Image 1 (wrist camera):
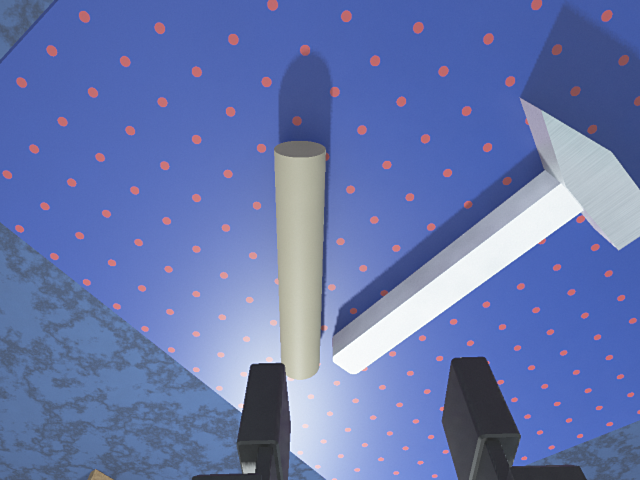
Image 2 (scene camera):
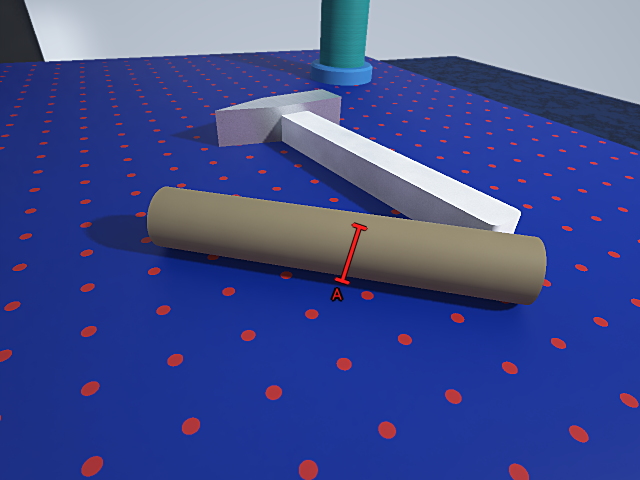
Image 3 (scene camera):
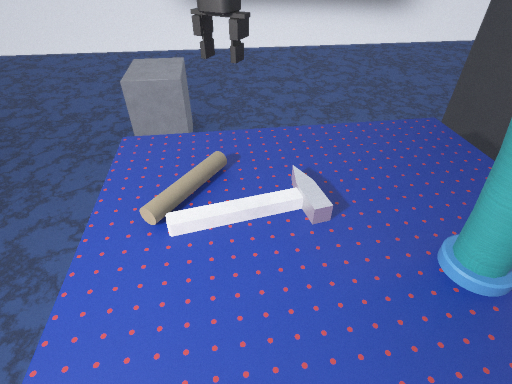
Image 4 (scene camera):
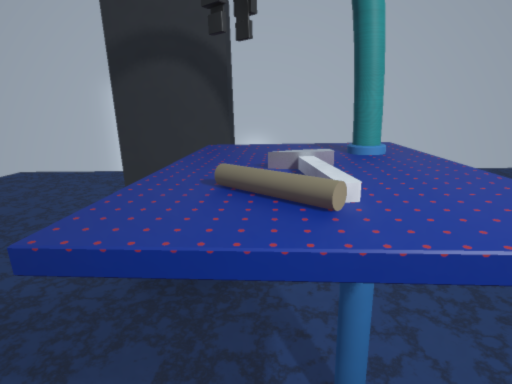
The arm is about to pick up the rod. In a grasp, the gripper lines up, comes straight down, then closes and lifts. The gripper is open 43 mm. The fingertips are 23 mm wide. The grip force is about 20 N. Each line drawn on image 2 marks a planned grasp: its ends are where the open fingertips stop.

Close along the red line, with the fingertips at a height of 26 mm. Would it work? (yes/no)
no
